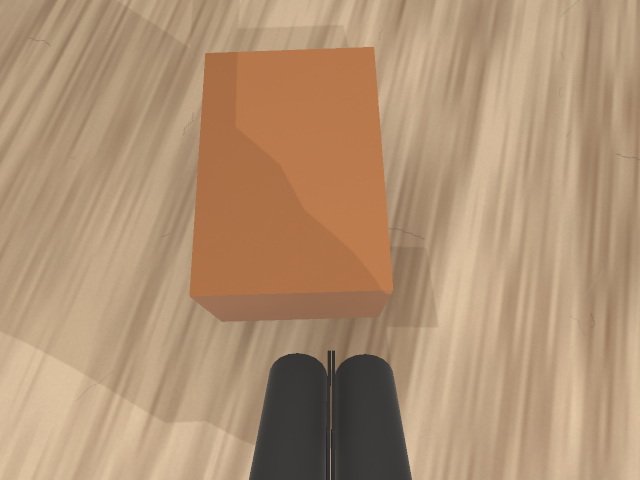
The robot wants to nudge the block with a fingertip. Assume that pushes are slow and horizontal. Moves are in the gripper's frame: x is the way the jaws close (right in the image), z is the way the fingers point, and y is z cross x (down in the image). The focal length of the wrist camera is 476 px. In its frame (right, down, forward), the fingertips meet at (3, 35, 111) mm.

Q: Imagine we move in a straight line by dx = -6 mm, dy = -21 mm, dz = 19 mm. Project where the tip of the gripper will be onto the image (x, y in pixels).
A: (310, 273)

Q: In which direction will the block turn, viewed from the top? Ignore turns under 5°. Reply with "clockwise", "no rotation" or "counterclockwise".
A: no rotation

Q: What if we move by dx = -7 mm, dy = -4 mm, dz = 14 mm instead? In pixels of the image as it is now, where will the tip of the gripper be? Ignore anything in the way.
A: (302, 342)

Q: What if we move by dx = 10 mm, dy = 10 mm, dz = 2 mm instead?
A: (373, 418)
